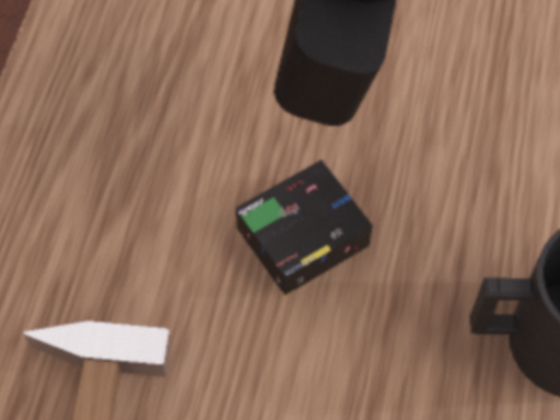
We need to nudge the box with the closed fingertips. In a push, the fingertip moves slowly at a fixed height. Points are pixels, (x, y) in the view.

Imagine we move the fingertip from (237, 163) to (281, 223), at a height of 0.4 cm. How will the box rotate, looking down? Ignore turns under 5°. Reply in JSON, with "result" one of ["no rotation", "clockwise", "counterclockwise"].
{"result": "counterclockwise"}
